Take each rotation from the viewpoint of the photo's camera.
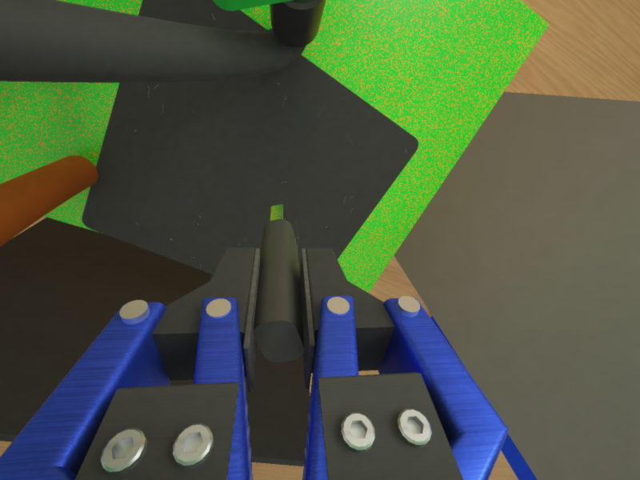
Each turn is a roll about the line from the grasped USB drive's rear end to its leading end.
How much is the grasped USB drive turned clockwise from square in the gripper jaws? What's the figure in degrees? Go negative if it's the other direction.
-15
